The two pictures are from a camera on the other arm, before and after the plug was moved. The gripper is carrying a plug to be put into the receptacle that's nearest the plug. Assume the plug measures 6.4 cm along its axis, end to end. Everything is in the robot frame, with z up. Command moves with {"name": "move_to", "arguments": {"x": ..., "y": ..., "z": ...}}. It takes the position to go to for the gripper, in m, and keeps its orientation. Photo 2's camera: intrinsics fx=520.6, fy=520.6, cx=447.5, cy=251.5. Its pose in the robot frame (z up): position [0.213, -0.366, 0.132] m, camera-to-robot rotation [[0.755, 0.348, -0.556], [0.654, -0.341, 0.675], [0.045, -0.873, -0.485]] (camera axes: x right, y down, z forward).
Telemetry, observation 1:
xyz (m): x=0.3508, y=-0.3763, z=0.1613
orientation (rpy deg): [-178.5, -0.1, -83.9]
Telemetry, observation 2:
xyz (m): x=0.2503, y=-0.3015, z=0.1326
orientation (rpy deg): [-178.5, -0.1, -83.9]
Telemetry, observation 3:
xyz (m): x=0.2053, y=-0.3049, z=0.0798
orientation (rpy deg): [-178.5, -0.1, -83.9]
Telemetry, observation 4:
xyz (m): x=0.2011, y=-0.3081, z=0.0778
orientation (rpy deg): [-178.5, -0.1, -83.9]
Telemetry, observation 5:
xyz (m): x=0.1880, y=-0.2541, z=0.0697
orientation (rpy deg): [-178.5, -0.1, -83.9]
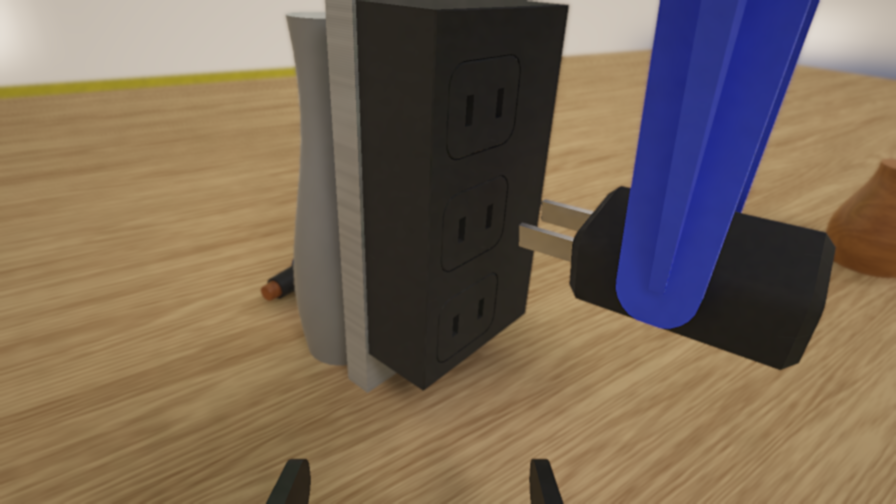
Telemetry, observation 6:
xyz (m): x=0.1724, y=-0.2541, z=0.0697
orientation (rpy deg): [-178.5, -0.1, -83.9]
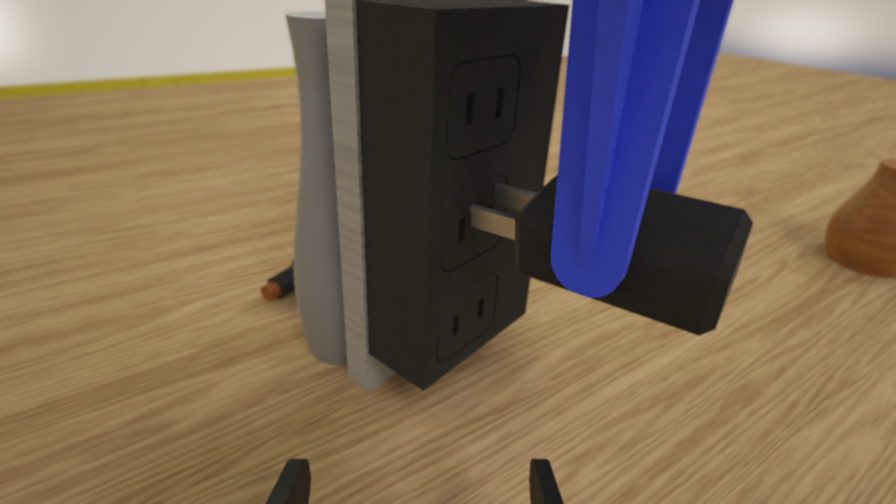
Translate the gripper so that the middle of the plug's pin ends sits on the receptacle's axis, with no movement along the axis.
{"name": "move_to", "arguments": {"x": 0.1724, "y": -0.2537, "z": 0.0628}}
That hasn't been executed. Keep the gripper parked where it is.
{"name": "move_to", "arguments": {"x": 0.1724, "y": -0.2541, "z": 0.0697}}
